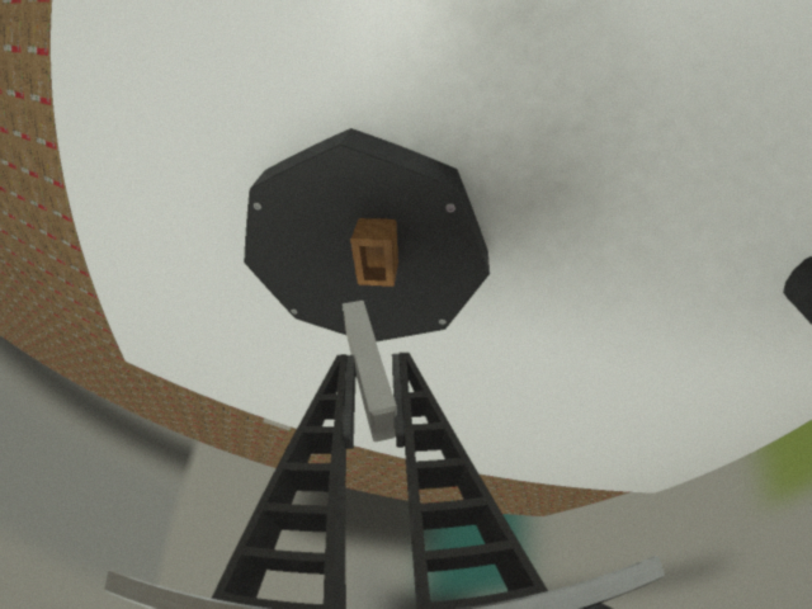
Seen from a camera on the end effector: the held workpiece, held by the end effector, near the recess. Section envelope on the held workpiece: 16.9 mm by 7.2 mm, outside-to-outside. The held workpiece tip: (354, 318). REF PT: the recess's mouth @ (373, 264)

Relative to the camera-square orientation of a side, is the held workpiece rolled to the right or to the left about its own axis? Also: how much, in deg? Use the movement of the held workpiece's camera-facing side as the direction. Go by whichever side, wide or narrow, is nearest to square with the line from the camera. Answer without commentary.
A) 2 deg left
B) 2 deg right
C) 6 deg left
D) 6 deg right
D
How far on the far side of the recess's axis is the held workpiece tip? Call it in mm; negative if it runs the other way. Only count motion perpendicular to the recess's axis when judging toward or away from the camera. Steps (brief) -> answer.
Leading end at (354, 318), recess at (373, 264)
Gap along the axis ≈ 33.4 mm
Pushed straight in, it lands at (370, 257)
Its miss has a component of 5.9 px nearer to the camera
Scale that way ≈ 1.71 px/mm
Offset = 5.9 / 1.71 = 3.5 mm
Answer: -3.5
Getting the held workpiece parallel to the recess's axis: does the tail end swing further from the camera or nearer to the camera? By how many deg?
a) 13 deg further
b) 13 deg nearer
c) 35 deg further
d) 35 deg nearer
a
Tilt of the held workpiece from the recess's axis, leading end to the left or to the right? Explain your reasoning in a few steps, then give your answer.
Leading end at (354, 318)
30 mm back along its center line: (371, 382)
If it were straight, that would be at (336, 391)
The difference has a component of 32.1 px to the right
At about 3.23 px/mm, that's 32.1 / 3.23 = 9.9 mm
Its tail end leans asin(9.9 / 30) = 19° that way, so its leading end points to the left
Answer: left
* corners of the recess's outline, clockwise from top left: (359, 246), (383, 247), (386, 281), (364, 280)
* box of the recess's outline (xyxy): [359, 246, 386, 281]
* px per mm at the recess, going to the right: 2.3
